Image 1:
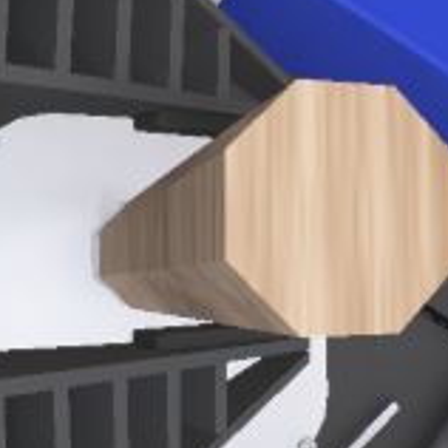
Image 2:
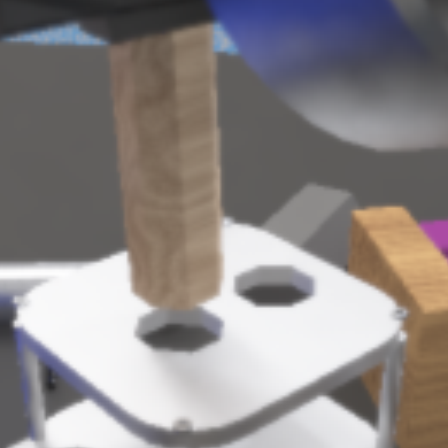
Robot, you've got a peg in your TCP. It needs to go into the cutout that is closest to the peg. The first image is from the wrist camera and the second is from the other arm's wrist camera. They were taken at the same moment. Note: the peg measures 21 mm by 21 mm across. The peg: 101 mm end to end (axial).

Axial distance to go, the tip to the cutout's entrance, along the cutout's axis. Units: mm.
12.3 mm

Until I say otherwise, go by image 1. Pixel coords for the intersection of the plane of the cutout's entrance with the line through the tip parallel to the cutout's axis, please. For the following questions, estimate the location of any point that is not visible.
[141, 253]

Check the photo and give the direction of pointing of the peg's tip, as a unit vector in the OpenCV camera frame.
[-0.36, 0.02, 0.93]

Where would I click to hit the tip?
[152, 254]

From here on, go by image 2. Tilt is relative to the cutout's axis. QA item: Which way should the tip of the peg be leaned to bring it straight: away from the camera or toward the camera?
The tip should be leaned 3° toward the camera.

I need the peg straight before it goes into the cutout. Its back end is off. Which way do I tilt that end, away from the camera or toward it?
Away from the camera.

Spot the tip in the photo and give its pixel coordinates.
[177, 284]

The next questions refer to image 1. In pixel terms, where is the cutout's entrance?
[141, 253]

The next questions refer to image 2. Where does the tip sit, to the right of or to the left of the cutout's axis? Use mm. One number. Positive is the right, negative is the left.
0.0

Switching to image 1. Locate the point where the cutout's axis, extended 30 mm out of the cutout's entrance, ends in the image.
[170, 255]

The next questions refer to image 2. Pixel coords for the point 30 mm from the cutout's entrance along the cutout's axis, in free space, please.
[175, 217]

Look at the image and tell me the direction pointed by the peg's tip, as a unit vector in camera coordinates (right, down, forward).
[0.08, 0.84, 0.53]

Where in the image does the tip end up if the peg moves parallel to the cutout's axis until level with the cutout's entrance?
[179, 328]

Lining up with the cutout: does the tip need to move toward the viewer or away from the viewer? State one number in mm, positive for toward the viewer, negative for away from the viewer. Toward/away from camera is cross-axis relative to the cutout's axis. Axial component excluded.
0.0

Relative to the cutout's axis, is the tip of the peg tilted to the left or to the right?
right

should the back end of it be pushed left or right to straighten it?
right

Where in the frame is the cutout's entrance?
[179, 328]

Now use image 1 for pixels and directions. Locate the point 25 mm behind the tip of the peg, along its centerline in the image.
[175, 248]
